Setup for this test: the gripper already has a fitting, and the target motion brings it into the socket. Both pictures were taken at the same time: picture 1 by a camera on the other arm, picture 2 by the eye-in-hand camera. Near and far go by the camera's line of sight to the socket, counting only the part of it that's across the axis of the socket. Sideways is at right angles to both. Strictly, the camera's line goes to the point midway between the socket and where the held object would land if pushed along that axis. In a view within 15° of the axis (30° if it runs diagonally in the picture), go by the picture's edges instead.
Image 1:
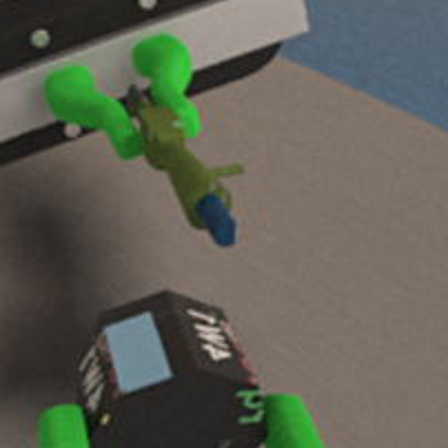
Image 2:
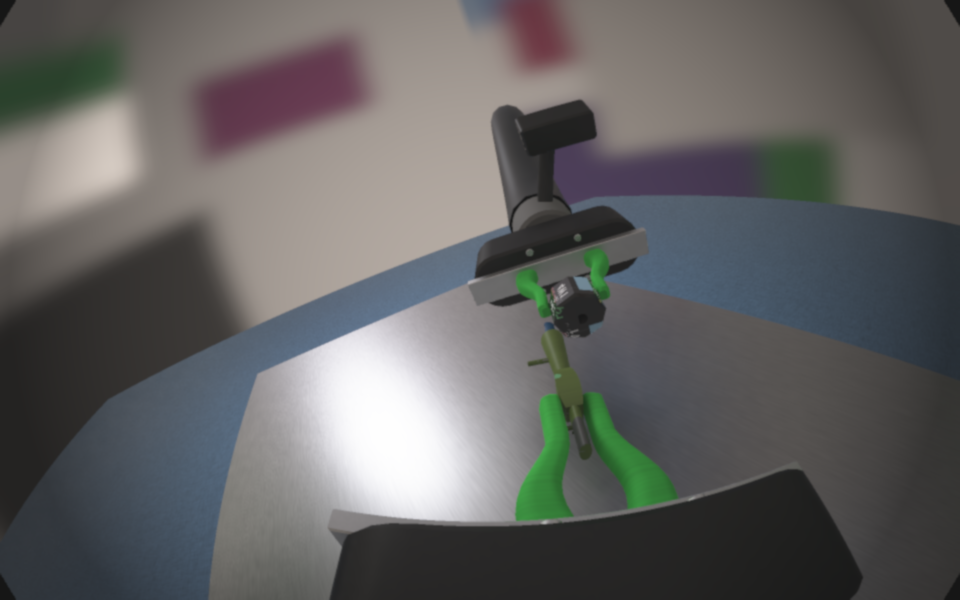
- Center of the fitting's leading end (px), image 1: (227, 235)
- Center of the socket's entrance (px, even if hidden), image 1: (148, 360)
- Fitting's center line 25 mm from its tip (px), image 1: (187, 175)
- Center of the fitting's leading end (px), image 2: (547, 326)
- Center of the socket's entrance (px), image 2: (582, 318)
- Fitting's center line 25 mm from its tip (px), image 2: (558, 359)
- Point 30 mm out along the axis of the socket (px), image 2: (595, 354)
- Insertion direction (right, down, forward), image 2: [0.04, -0.48, 0.88]
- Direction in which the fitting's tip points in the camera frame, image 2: [0.00, -0.45, 0.89]
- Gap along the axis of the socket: 18.4 mm
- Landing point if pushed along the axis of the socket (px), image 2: (543, 306)
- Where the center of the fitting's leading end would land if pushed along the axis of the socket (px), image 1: (259, 289)

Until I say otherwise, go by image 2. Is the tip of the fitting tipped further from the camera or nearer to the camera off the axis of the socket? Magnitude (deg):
1 degree further

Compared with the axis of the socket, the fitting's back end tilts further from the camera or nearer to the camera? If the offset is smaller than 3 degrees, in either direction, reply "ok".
ok

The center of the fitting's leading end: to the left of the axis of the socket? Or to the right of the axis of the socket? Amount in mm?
17.1 mm left

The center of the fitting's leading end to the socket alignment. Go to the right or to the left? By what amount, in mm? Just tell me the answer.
17.1 mm right

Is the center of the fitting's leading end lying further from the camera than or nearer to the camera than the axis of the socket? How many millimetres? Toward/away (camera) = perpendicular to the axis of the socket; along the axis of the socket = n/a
14.3 mm nearer

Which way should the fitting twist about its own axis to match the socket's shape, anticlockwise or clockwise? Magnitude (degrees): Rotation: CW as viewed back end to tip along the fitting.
8 degrees anticlockwise

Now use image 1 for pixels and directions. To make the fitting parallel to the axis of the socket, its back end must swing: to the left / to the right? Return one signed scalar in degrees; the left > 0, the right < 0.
-2

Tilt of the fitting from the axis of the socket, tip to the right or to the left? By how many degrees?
2 degrees right
